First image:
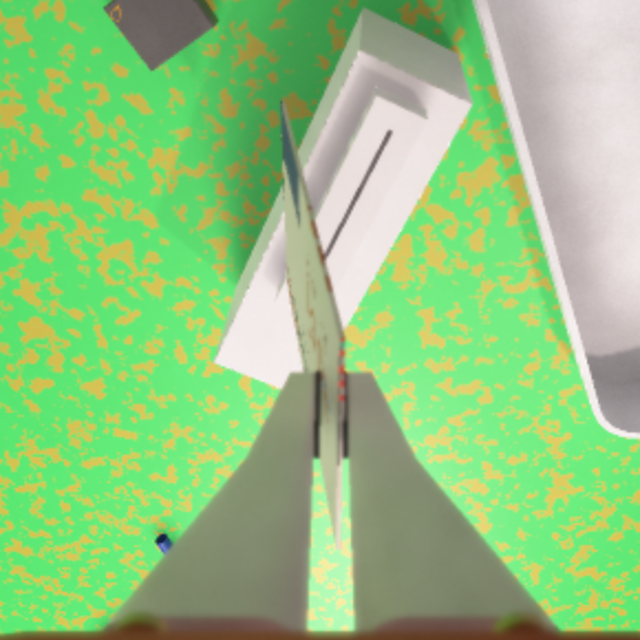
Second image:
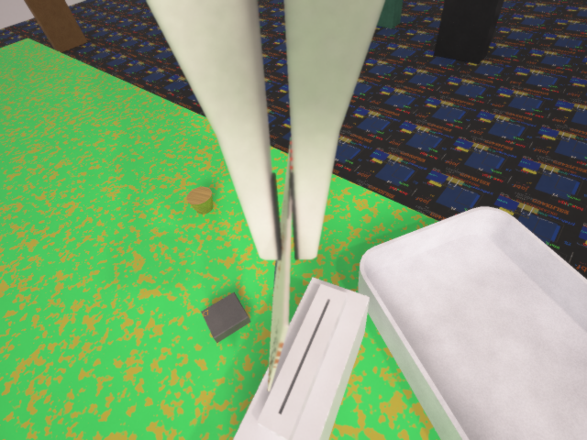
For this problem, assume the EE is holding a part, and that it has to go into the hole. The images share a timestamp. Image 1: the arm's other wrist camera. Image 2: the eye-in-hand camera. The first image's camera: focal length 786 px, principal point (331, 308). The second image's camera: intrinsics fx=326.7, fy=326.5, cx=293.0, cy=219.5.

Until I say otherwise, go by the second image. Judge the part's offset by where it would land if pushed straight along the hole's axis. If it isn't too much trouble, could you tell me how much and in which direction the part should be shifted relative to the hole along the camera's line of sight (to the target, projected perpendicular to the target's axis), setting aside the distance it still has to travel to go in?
13 mm toward the camera

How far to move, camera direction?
13 mm toward the camera.

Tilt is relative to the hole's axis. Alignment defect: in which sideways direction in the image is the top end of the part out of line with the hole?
Right

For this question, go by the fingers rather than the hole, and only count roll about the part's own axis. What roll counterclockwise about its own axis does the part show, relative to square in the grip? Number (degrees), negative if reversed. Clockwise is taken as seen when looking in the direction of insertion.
-0.3

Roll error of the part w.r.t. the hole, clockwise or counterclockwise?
counterclockwise

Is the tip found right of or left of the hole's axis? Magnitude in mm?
left, 12 mm

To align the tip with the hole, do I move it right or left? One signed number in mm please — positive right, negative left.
12

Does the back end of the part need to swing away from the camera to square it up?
Yes

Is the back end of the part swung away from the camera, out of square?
No
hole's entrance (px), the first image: (345, 218)
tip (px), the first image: (285, 199)
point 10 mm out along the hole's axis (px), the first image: (343, 235)
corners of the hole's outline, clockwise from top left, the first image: (386, 132), (391, 134), (309, 293), (304, 291)
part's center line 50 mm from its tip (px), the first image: (312, 324)
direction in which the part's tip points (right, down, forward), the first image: [-0.15, -0.62, 0.77]
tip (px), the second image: (272, 324)
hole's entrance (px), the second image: (306, 350)
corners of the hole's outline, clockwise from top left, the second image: (327, 300), (329, 301), (282, 412), (279, 410)
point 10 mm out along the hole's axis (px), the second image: (305, 342)
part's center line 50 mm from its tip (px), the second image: (279, 277)
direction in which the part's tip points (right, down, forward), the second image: [-0.10, 0.57, 0.81]
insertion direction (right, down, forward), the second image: [0.11, 0.66, 0.75]
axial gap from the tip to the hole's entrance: 8 mm
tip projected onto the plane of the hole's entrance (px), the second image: (275, 331)
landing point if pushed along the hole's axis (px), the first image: (289, 186)

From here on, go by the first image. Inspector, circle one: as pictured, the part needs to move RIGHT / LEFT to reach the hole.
Right

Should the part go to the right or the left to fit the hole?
It should go to the right.
